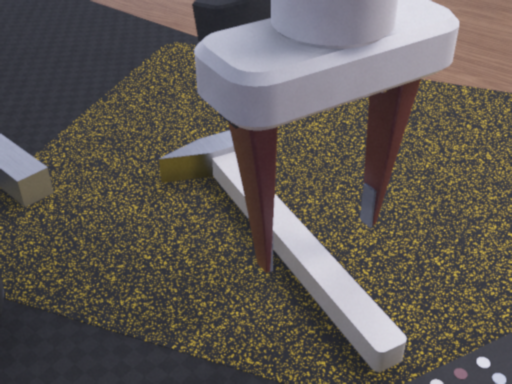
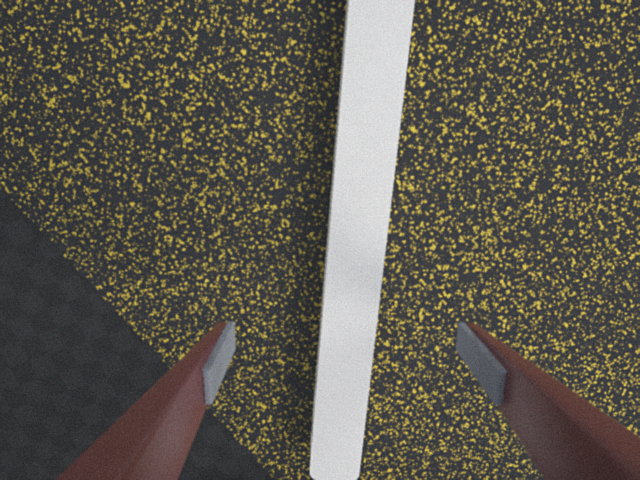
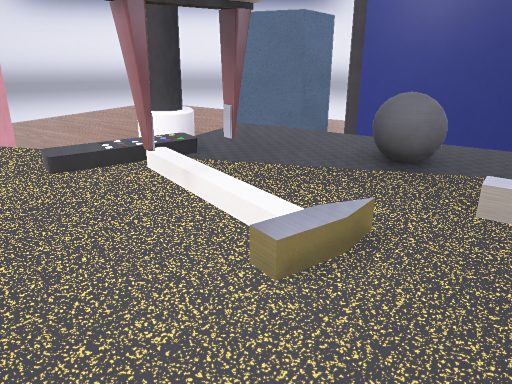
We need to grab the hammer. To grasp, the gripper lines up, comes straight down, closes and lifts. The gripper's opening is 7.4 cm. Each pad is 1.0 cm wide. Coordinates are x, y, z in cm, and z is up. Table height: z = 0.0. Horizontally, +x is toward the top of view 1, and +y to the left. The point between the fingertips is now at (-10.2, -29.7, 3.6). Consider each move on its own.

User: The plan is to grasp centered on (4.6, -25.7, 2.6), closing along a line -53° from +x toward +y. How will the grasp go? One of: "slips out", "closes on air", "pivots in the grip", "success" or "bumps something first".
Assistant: closes on air

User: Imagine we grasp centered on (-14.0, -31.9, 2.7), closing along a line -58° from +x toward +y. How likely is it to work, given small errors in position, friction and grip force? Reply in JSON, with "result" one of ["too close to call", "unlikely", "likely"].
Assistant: {"result": "unlikely"}

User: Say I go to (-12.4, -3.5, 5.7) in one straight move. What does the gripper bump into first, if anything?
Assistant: The ball
